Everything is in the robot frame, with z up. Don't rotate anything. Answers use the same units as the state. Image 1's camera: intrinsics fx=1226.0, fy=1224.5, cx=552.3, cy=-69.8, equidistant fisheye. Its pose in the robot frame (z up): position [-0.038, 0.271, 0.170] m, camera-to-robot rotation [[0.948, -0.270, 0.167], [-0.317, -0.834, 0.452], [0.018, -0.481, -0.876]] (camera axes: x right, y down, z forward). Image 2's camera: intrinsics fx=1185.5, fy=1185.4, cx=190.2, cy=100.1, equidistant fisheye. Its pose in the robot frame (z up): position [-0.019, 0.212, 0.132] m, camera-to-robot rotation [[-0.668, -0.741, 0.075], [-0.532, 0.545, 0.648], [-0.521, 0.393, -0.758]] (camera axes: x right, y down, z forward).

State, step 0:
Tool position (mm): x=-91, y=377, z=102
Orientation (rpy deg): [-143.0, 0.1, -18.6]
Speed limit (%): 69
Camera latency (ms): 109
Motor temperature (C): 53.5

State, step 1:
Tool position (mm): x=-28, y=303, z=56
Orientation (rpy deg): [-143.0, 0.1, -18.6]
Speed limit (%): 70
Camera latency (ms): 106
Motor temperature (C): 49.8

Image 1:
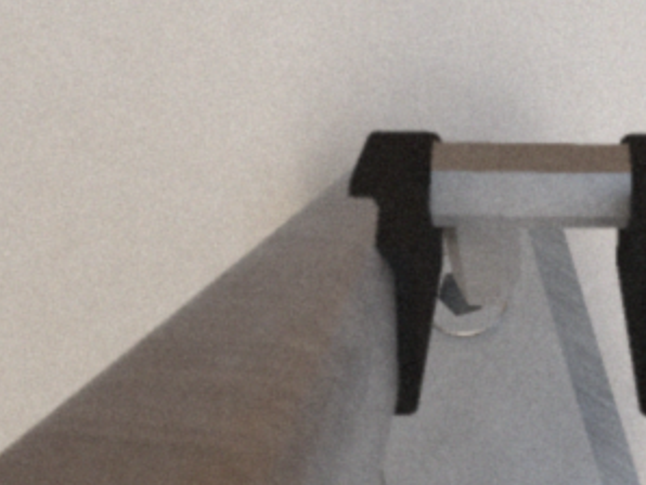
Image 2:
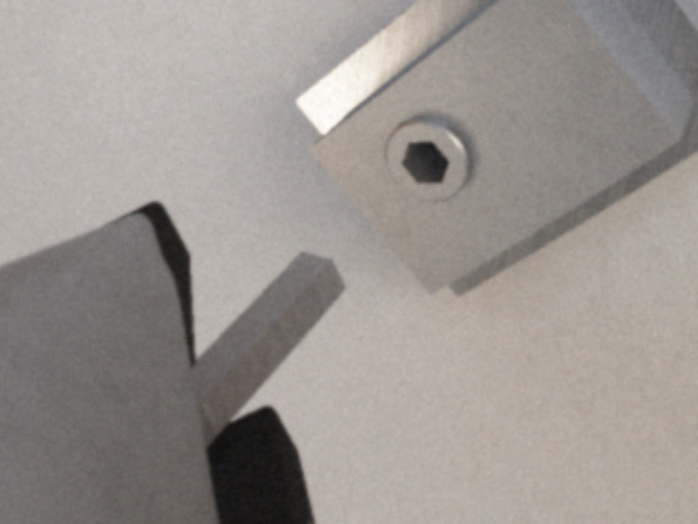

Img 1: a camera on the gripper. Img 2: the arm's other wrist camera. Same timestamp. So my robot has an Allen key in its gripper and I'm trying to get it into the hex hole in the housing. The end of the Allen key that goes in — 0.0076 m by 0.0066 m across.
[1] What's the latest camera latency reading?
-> 106 ms
